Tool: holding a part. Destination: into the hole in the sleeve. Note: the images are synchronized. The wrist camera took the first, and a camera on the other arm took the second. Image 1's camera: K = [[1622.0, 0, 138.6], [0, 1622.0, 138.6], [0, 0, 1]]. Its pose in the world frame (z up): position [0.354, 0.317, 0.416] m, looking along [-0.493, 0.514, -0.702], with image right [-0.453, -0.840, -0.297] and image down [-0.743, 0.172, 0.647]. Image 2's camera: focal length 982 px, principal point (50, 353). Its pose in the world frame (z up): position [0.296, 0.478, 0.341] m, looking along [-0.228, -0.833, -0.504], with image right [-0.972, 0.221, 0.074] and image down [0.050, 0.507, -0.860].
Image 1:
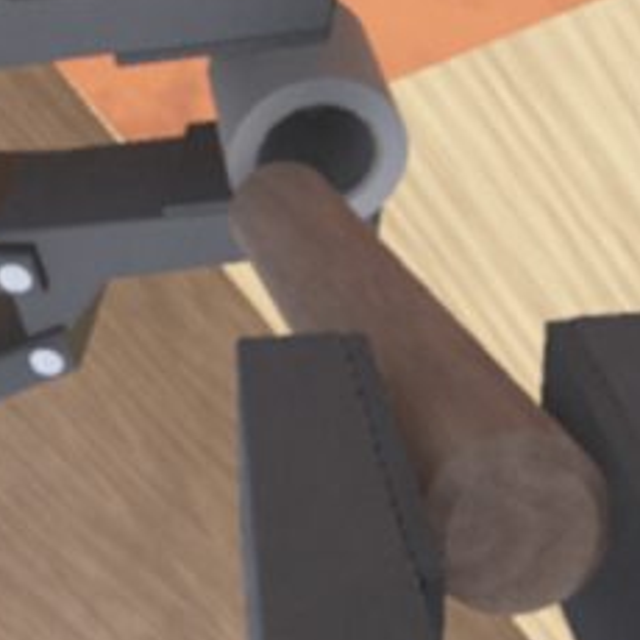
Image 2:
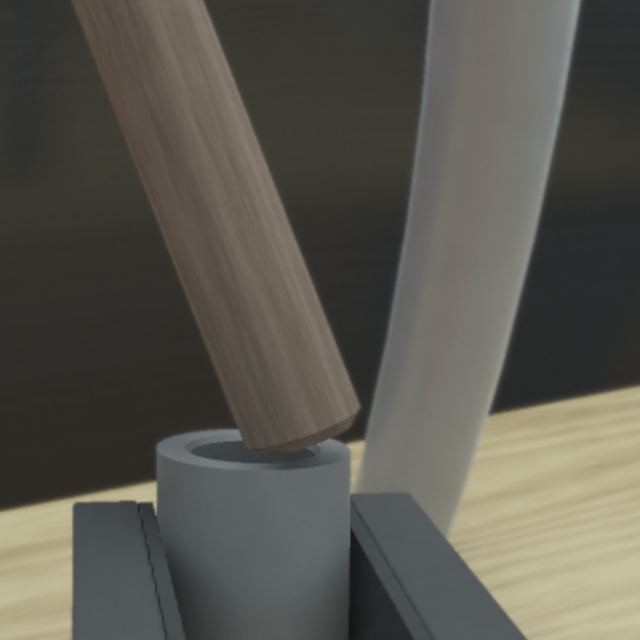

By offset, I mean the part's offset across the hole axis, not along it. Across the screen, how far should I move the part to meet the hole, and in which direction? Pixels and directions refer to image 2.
5.8 mm to the left
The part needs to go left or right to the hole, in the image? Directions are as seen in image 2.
Left
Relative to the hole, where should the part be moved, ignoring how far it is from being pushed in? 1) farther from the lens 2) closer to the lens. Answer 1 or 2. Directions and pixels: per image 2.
1
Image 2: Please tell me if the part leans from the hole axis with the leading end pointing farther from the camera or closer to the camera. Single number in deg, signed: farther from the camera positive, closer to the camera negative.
-1
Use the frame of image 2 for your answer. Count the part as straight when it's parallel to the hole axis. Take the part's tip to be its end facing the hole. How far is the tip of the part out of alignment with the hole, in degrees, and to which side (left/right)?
21 degrees, right
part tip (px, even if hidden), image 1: (281, 211)
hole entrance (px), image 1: (318, 158)
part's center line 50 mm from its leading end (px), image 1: (379, 341)
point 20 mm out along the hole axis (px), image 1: (350, 258)
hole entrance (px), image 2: (251, 447)
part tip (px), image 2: (306, 438)
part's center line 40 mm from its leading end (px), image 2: (169, 86)
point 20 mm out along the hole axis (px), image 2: (251, 268)
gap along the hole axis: 2.1 mm
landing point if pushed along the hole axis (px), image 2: (306, 458)
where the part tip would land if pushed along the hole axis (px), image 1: (278, 201)
